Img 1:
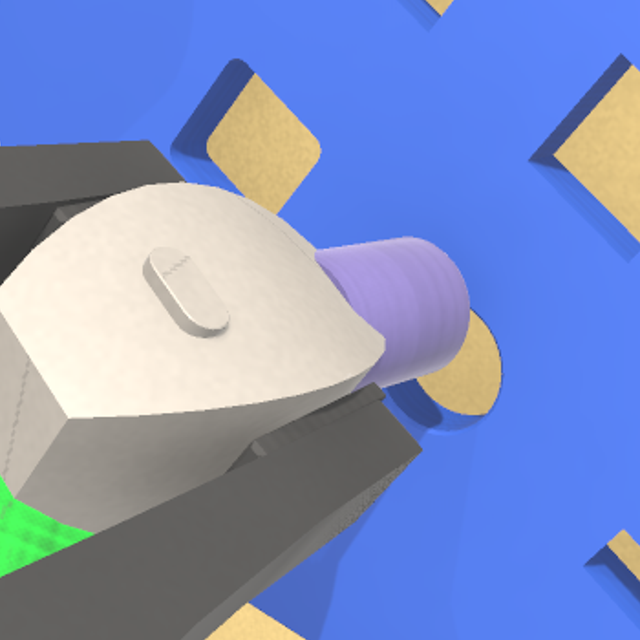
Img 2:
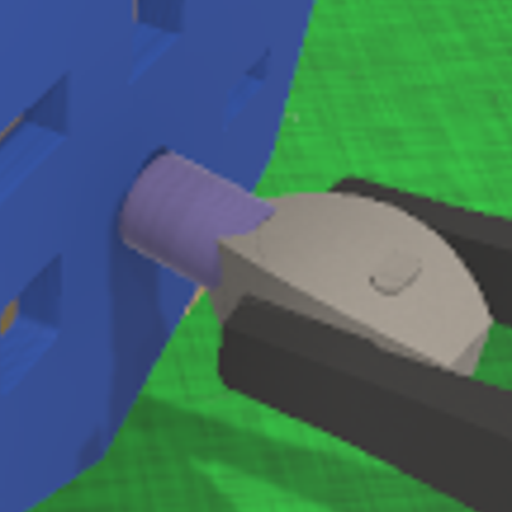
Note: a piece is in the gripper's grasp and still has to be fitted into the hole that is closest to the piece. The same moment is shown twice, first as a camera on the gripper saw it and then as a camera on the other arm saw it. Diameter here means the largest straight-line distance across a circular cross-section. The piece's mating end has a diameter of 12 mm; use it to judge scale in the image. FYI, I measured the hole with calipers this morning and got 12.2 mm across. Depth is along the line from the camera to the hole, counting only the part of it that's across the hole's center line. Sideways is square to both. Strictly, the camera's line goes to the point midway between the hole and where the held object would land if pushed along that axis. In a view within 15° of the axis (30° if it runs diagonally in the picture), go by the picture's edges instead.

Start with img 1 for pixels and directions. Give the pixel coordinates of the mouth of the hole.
(436, 365)
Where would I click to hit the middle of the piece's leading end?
(415, 305)
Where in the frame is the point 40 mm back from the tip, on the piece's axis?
(27, 392)
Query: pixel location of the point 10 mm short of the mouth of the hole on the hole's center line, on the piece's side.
(380, 393)
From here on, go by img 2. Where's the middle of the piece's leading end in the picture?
(149, 198)
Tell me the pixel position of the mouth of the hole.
(147, 197)
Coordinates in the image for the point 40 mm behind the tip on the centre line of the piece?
(447, 361)
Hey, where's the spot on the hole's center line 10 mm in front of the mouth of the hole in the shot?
(222, 224)
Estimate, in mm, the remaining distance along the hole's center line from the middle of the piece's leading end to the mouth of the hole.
2 mm
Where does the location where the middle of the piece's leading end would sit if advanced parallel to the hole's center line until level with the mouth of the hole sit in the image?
(131, 191)
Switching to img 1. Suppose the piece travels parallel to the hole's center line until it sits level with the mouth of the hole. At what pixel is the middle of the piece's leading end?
(428, 300)
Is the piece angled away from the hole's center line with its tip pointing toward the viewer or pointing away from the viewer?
toward
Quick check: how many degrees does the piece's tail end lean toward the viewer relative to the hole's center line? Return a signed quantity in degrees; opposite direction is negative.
-6
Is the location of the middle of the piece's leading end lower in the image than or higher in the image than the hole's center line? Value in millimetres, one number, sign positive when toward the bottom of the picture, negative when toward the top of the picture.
-5
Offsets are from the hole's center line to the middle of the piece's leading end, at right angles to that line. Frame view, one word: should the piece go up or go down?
down
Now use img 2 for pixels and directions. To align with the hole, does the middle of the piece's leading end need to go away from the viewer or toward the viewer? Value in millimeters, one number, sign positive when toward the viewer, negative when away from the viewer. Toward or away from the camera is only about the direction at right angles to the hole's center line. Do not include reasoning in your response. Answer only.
-6
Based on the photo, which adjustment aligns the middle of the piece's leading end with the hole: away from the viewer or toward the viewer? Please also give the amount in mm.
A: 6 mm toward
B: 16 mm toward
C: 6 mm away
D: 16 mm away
C
